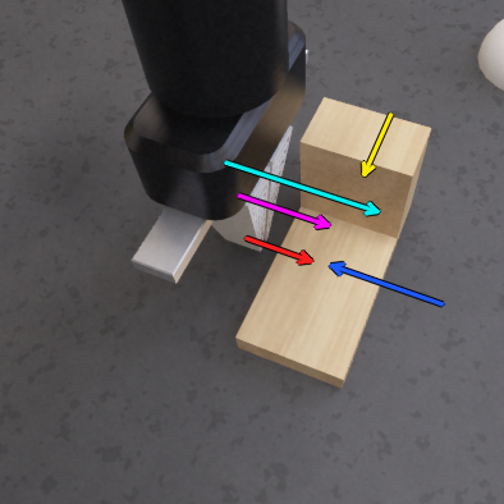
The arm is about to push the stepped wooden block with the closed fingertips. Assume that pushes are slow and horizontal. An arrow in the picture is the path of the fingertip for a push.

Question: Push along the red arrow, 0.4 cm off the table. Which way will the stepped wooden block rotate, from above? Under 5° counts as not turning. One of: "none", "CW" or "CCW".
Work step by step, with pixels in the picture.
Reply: The push goes from (246, 238) to (310, 260).
In the picture, it goes mostly right.
The center of mass is at (346, 216). Projected to the push's height, it's at (344, 235).
The push's line passes below the center of mass.
Pushing right, below the center of mass, turns it counterclockwise.
Answer: CCW
